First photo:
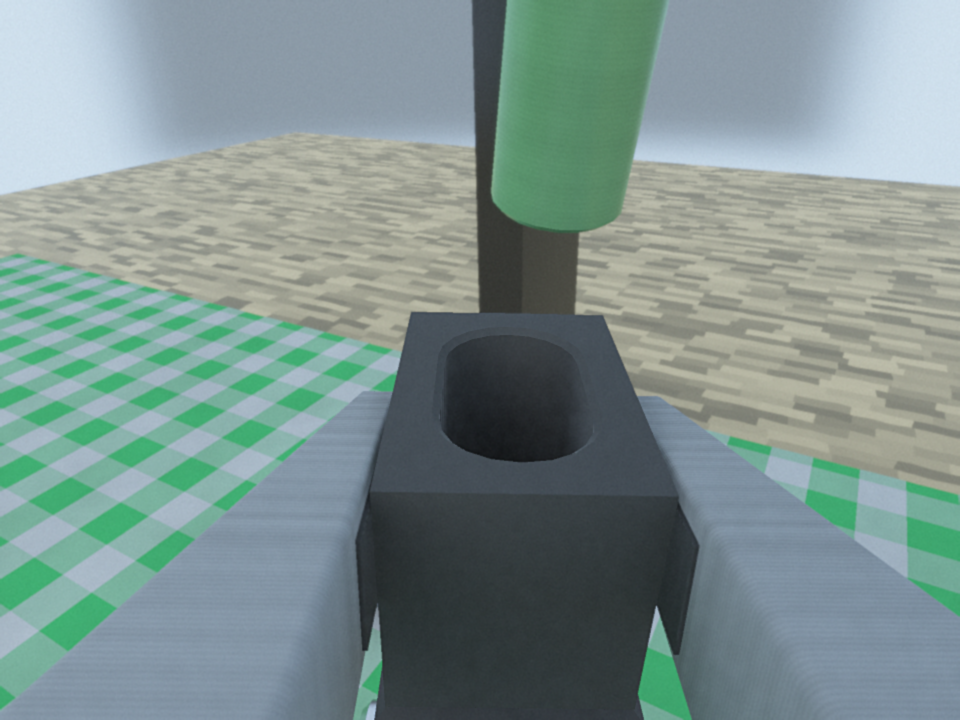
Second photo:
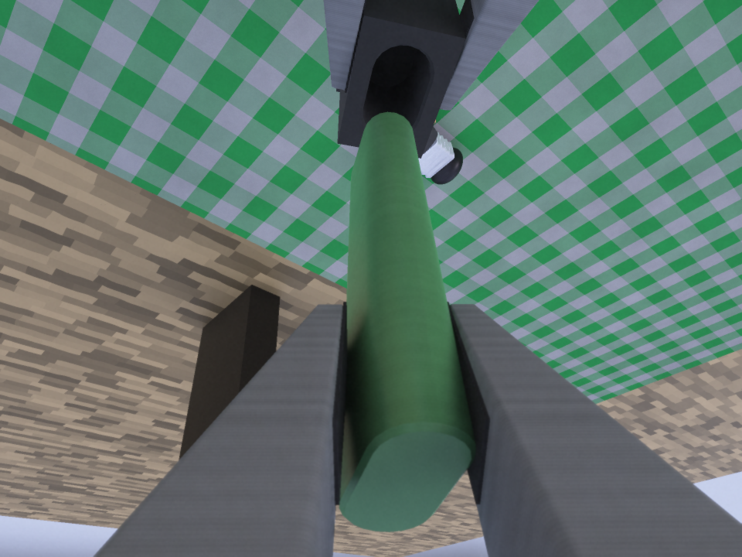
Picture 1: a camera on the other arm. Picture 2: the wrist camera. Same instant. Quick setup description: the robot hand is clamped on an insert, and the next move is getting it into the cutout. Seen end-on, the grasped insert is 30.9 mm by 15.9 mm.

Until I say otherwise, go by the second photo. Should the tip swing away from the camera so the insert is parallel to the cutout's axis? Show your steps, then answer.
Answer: If it were straight, the insert would be seen about 38° from end-on
It's seen about 25° from end-on
Its tail end leans 38 - 25 = 13° toward the camera, so its tip points away from the camera
Final answer: no

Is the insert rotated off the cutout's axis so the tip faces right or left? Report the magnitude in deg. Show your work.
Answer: Tip at (381, 157)
50 mm back along its center line: (387, 245)
If it were straight, that would be at (385, 276)
The difference has a component of 4.0 px right
At about 3.9 px/mm, that's 4.0 / 3.9 = 1.0 mm
Its tail end leans asin(1.0 / 50) = 1° that way, so its tip points left
Final answer: left, 1°

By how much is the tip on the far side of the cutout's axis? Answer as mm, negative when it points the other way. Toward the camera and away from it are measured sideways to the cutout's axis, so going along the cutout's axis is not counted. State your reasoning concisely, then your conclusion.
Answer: The second photo: tip at (381, 157), cutout at (395, 95)
The first photo: tip at (554, 178), cutout at (513, 382)
Let g be the gap along the axis, d the offset away from the second photo's camera, and s the offset to the right in the second photo
s ≈ -6.2 mm
In the second photo it looks 18.3 mm out along the axis: 0.52 g + 0.85 d + 0.03 s = 18.3
In the first photo it looks 26.9 mm out along the axis: 0.87 g + 0.46 d - 0.18 s = 26.9
Solving: g = 26.8 mm, d = 5.3 mm
Final answer: 5.3

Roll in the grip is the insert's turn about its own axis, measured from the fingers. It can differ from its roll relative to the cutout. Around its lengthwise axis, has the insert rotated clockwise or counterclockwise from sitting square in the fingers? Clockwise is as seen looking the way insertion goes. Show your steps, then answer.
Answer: Across its tip, its midline runs from (360, 151) to (401, 162)
Square in the fingers, that would run from (359, 157) to (402, 157)
So it's rolled about 16° clockwise
Final answer: clockwise

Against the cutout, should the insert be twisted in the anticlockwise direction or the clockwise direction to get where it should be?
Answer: anticlockwise

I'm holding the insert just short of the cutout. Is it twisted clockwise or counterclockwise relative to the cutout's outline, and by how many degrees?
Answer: Clockwise, 4 degrees.

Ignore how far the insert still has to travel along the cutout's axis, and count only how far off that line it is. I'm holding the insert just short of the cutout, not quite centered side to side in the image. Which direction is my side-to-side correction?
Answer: Rightward.

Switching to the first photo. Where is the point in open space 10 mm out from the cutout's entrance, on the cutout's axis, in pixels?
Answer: (517, 317)

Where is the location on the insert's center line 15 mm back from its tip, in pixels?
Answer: (573, 55)

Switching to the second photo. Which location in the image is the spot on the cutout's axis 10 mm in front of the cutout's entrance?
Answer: (397, 112)

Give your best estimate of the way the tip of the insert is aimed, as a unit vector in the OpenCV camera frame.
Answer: [-0.01, -0.63, 0.78]

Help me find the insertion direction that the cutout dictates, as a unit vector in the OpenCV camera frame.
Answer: [-0.01, -0.78, 0.62]

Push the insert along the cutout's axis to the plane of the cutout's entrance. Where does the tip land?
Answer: (379, 109)

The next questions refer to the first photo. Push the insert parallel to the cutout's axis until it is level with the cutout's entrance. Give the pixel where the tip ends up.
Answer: (541, 361)

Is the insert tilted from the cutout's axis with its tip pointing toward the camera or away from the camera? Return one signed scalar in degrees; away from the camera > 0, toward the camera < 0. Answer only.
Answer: 12
